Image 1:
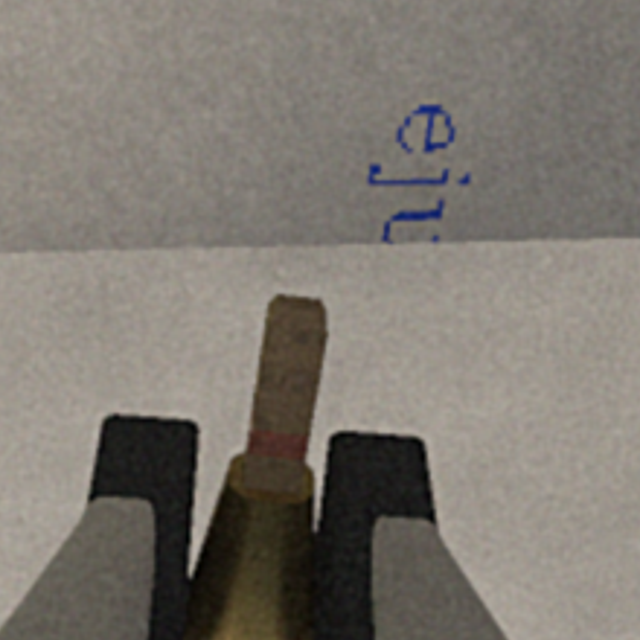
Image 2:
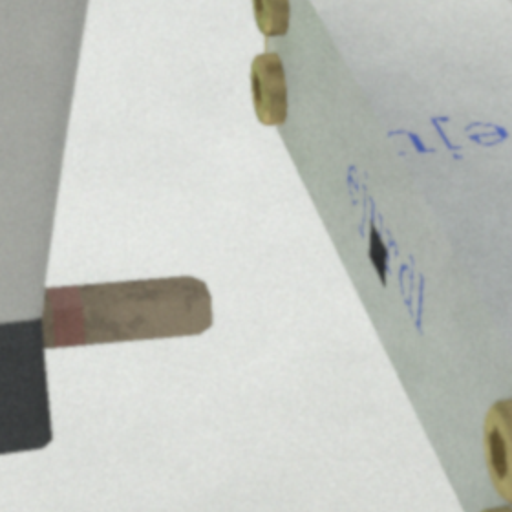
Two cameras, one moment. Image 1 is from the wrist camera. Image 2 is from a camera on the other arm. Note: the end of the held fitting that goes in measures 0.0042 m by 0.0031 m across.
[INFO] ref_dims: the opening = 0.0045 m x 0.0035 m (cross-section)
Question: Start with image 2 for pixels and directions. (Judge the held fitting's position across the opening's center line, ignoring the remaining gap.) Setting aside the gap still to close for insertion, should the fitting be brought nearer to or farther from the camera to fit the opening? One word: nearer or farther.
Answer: nearer
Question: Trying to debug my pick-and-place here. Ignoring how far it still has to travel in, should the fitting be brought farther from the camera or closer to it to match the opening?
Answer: Closer
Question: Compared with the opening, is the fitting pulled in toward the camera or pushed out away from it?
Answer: Pushed out
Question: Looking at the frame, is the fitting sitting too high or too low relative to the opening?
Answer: Too low
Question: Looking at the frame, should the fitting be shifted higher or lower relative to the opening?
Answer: Higher
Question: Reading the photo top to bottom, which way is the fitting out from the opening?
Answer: Toward the bottom
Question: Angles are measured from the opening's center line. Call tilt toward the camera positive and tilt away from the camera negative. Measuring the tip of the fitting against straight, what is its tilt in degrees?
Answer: +2.1°
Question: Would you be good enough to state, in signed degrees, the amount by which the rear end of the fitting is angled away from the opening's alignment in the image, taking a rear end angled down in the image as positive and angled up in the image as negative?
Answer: -2.1°
